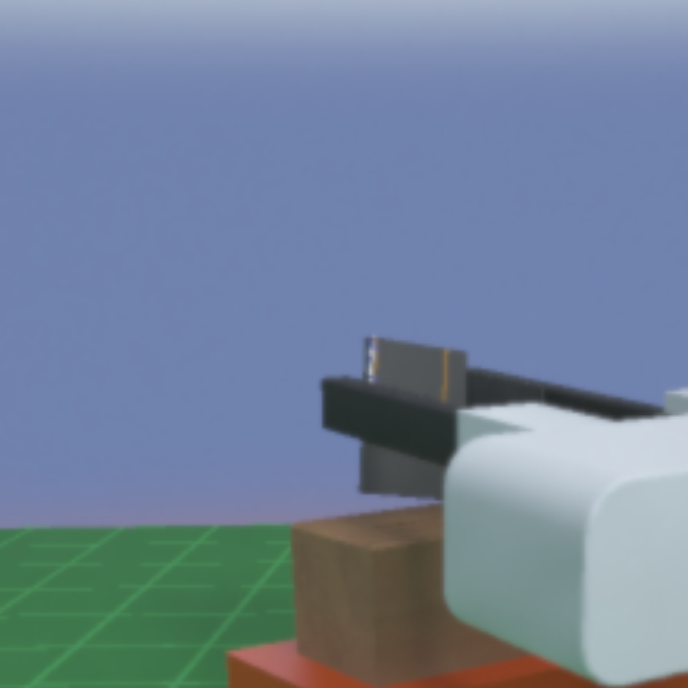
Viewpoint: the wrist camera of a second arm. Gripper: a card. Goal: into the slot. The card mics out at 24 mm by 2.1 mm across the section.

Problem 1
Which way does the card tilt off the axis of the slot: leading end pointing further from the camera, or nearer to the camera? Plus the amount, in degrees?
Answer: 13 degrees nearer
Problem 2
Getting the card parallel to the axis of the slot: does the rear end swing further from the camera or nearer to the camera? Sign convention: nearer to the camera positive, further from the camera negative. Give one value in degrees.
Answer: 13
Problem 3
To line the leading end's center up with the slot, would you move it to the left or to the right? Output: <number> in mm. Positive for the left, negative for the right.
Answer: -3
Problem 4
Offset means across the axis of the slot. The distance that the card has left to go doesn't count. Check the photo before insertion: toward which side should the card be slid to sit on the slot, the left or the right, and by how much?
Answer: The right, 3 mm
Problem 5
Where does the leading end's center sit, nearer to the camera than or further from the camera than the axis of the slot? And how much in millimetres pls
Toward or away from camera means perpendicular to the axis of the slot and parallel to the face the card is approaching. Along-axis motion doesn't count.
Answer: Hard to tell from this view: somewhere between 1 mm nearer and 15 mm further. I'd look again from closer, or from another side.
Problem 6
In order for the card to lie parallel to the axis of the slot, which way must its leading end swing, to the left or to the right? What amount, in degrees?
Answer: 4 degrees right
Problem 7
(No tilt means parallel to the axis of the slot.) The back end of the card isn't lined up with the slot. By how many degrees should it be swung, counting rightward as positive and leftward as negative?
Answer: -4°
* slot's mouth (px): (424, 520)
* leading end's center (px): (410, 497)
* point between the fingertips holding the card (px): (399, 396)
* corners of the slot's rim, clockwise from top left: (370, 526), (469, 512), (476, 514), (377, 528)
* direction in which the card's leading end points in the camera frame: [-0.05, 1.00, 0.03]
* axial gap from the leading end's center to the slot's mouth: 4 mm
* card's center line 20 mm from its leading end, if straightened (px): (407, 401)
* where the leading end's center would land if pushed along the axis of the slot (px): (411, 517)
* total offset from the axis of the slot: 5 mm
